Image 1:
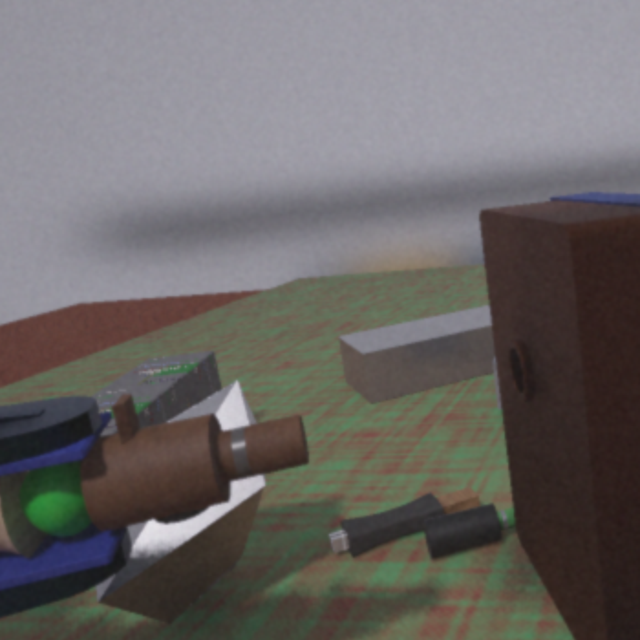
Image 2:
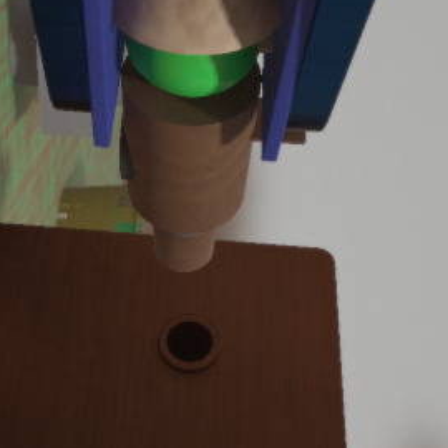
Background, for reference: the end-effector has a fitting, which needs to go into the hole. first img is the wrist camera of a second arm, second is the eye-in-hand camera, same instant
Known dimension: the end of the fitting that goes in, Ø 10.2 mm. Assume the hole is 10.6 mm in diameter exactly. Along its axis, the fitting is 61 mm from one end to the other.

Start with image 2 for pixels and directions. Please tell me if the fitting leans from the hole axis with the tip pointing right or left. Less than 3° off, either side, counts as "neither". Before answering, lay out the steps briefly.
Tip at [183, 248]
30 mm back along its center line: [189, 118]
If it were straight, that would be at [195, 119]
The difference has a component of 6.0 px left
At about 7.47 px/mm, that's 6.0 / 7.47 = 0.8 mm
Its rear end leans asin(0.8 / 30) = 2° that way, so its tip points right
So: neither

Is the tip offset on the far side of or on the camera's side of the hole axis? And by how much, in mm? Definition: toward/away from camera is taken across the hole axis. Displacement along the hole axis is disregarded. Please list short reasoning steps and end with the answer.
Image 2: tip at [183, 248], hole at [189, 340]
Image 1: tip at [304, 439], hole at [516, 371]
Let g be the gap along the axis, d the offset away from image 2's camera, and s the offset to the right in image 2
s ≈ -3.2 mm
In image 2 it looks 15.3 mm out along the axis: 0.47 g + 0.88 d + 0.02 s = 15.3
In image 1 it looks 44.6 mm out along the axis: 0.97 g + 0.21 d - 0.08 s = 44.6
Solving: g = 47.4 mm, d = -7.9 mm
So: 7.9 mm to the camera's side

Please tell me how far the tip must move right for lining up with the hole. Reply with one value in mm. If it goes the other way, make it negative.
3.2
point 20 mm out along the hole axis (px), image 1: [429, 387]
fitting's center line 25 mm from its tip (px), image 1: [171, 468]
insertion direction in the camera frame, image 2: [-0.05, 0.52, 0.85]
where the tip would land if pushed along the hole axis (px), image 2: [172, 369]
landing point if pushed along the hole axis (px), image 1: [527, 395]

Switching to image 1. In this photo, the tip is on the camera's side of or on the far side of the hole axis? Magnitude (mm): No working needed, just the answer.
6.1 mm to the camera's side
